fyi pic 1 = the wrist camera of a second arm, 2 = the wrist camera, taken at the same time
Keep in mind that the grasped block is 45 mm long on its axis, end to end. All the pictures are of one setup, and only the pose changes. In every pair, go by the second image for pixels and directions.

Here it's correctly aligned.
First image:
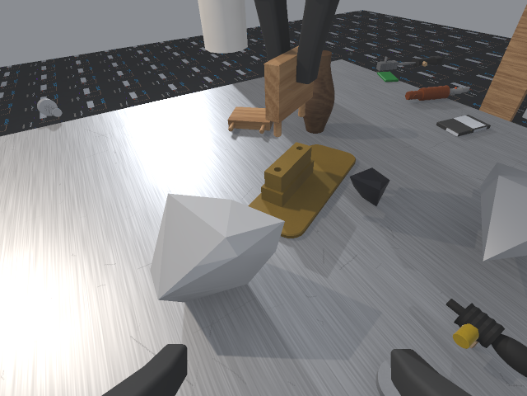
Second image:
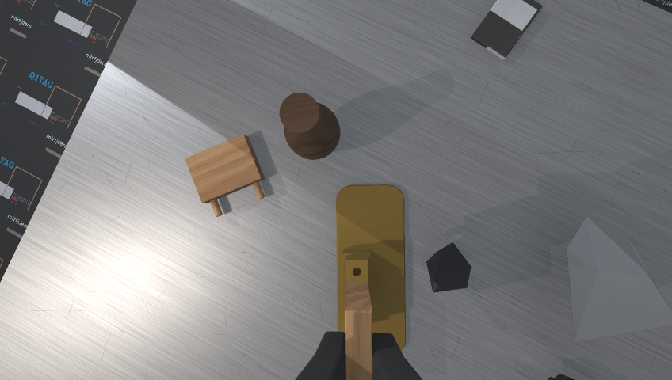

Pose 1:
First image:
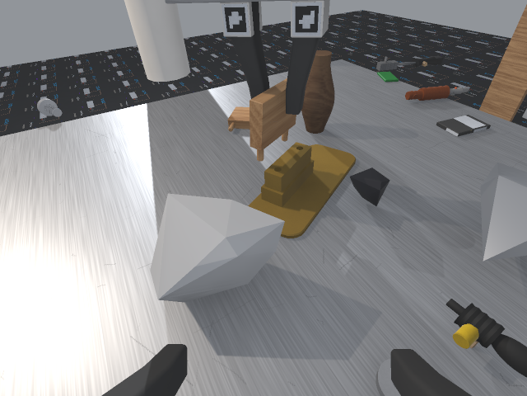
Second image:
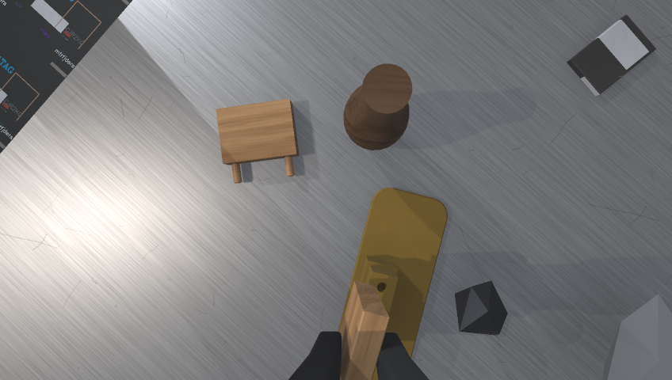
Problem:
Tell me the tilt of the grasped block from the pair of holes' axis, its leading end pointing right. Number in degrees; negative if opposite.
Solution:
-4

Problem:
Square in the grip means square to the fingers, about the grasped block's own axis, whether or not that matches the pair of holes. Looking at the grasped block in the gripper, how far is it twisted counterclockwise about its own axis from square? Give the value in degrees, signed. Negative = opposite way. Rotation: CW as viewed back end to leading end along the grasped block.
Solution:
-16

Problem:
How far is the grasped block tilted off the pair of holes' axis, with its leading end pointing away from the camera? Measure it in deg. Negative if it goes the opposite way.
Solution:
-1

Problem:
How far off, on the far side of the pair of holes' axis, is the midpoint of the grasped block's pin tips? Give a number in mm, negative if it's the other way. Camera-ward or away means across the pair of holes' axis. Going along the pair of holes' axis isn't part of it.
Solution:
-3.5

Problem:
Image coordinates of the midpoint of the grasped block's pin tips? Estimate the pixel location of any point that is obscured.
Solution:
(348, 317)

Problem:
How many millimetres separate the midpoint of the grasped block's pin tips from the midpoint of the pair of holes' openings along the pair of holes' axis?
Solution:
4.0 mm

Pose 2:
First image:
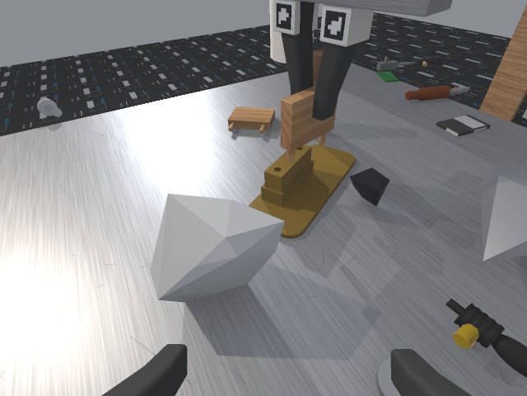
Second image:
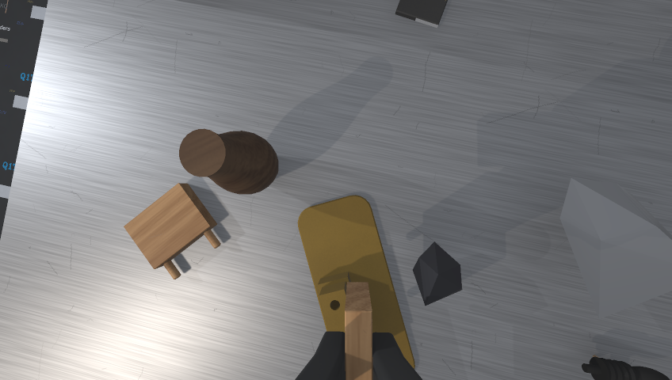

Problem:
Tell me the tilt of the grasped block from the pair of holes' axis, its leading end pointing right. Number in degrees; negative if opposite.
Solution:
0

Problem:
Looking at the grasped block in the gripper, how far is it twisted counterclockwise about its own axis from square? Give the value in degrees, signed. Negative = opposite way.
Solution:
0

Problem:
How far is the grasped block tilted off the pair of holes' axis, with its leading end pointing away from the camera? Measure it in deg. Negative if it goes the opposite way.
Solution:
0

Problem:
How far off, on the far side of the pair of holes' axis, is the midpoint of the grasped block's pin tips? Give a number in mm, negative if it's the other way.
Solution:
-10.9

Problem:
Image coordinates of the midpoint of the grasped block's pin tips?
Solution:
(357, 318)

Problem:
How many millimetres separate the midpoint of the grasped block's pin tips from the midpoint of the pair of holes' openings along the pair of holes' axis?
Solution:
3.3 mm

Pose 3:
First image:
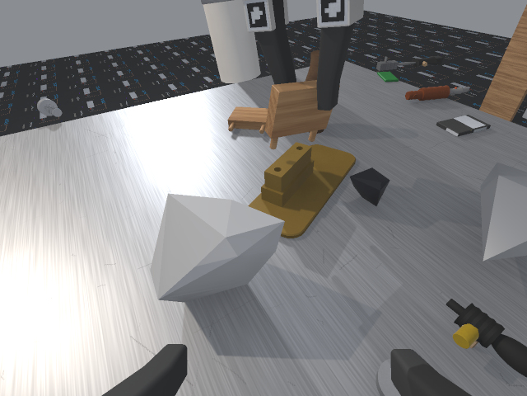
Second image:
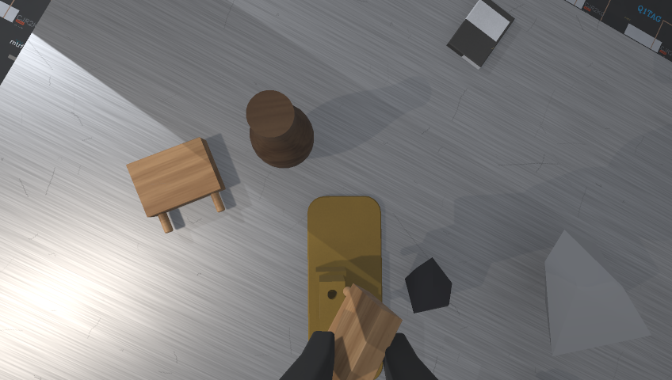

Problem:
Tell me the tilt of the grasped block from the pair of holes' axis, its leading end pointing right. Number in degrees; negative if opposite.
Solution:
-11

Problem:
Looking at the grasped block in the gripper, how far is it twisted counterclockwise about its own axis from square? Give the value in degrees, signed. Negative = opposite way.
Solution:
-31

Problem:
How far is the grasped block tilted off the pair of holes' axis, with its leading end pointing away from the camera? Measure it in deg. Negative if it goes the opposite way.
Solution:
-2

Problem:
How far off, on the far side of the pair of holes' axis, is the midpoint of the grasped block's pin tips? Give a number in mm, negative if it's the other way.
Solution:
-6.3

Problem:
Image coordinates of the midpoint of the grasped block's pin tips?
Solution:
(331, 320)

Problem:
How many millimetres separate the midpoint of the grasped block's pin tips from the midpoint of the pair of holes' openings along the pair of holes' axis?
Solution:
8.4 mm

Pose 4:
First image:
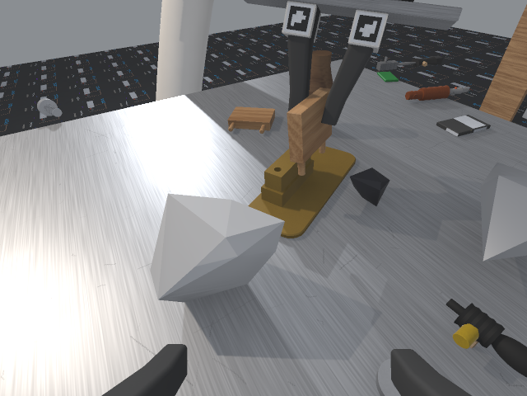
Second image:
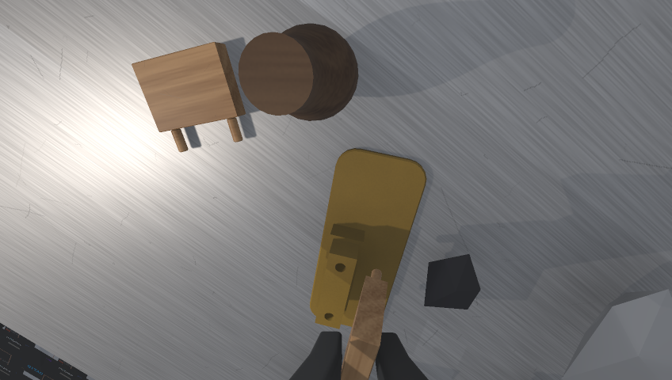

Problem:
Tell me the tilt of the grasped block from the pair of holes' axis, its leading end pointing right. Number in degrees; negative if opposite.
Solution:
6

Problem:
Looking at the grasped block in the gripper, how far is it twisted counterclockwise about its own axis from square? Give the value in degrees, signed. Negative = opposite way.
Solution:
-12

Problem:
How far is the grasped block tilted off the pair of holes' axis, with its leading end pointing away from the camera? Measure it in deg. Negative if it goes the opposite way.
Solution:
1

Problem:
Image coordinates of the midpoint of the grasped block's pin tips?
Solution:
(369, 298)

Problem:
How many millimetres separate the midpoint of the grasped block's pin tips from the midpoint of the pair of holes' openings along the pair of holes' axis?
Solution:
0.4 mm

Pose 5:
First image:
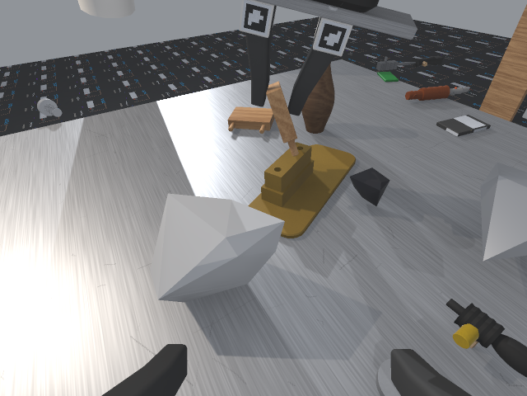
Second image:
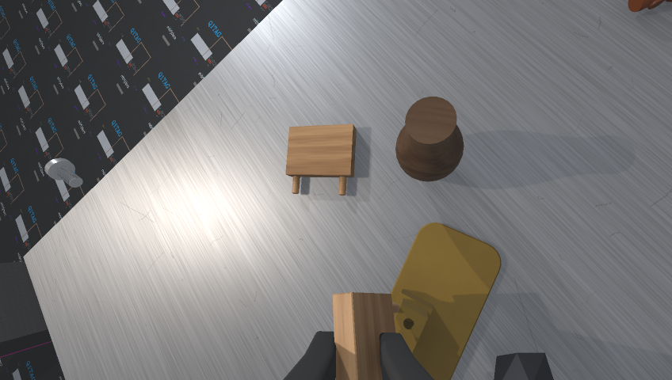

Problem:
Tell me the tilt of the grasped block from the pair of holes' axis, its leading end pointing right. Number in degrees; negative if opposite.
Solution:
23

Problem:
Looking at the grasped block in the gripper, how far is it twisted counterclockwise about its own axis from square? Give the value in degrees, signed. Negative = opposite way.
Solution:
4

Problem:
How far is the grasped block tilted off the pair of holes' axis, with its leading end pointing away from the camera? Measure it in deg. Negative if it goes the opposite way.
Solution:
6

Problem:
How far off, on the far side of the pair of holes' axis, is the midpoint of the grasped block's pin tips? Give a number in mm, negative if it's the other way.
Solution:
-7.0

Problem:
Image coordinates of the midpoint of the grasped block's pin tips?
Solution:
(399, 344)

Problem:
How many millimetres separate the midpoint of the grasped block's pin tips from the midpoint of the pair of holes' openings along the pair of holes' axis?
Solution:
4.9 mm
